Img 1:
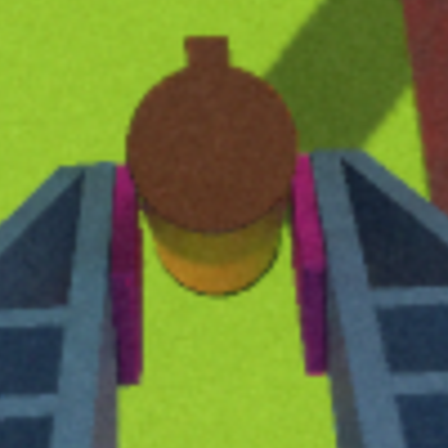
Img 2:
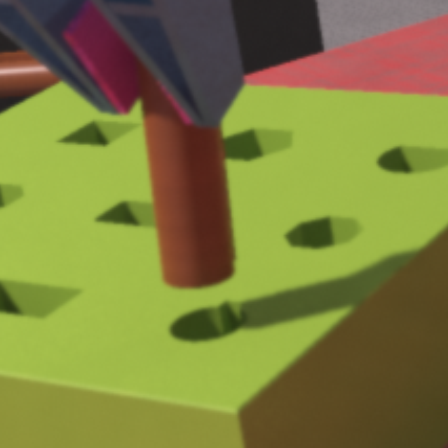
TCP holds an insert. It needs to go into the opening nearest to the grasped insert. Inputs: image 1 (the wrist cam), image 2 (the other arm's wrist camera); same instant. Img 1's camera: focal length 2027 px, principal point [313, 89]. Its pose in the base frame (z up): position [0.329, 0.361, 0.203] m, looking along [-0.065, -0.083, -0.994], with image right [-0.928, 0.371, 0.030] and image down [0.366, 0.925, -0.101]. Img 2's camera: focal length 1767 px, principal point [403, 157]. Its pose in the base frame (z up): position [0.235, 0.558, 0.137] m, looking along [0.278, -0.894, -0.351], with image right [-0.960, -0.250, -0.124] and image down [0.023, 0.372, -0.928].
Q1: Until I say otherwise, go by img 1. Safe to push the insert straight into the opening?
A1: No. Swing the insert's top 4.1 deg down in the image, pivoting on its tip. Twist it 4.9 deg counterclockwise, as seen from its top. Then push it straight in.

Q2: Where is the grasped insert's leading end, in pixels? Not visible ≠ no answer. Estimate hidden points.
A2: [216, 230]

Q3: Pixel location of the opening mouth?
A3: [217, 232]

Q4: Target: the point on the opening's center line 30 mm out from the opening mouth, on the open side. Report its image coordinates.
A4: [210, 218]

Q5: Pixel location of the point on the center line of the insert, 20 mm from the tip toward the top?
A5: [214, 201]

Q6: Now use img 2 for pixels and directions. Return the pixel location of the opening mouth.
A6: [208, 323]

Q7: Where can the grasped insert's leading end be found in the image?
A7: [198, 275]

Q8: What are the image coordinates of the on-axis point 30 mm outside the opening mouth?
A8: [171, 122]

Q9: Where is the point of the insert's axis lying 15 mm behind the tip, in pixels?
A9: [186, 172]

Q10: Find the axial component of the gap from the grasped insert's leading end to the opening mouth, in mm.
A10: 7.4

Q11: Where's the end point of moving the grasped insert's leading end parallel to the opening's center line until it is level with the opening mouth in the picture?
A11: [207, 323]

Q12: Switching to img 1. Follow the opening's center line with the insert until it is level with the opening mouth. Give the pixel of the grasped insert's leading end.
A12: [217, 233]
